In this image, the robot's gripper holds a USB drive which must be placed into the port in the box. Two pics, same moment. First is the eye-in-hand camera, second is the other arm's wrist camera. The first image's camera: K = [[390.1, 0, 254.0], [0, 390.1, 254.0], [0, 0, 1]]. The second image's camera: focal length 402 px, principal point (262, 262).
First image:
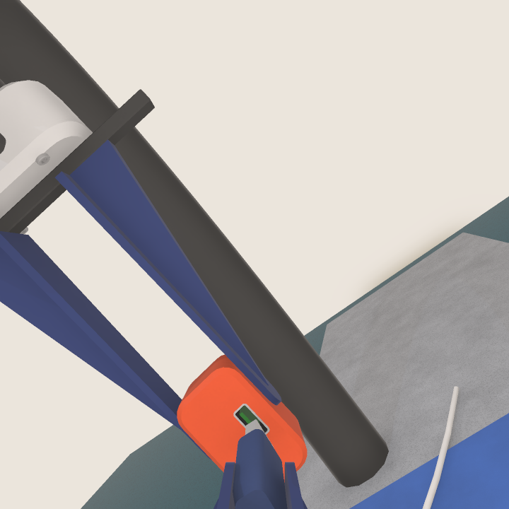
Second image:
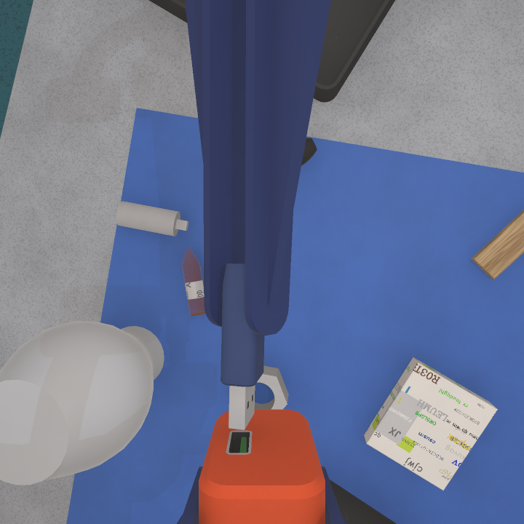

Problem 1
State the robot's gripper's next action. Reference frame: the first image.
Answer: Twist the USB drive 12° anticlockwise, as seen from its rear end. Move the USB drive 2.8 mm to the left and 3.7 mm nearer to the camera. Then push it straight in.

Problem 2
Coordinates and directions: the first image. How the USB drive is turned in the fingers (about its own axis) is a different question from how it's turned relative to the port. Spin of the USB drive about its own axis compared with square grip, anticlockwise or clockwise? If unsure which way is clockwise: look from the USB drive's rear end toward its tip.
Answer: Anticlockwise
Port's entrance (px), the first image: (251, 422)
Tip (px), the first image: (259, 436)
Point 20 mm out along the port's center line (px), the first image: (251, 447)
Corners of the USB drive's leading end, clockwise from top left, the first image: (245, 425), (256, 418), (274, 447), (263, 454)
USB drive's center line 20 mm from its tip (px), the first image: (260, 466)
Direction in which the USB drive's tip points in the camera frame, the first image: [0.01, 0.02, 1.00]
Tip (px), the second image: (242, 420)
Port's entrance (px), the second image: (239, 441)
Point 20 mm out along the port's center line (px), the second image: (239, 367)
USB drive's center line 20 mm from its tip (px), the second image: (243, 349)
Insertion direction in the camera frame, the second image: [0.00, 1.00, 0.01]
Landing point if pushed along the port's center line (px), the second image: (242, 434)
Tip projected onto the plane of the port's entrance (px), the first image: (259, 432)

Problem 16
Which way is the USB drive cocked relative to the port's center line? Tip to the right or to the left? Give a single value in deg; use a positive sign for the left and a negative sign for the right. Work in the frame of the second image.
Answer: +1
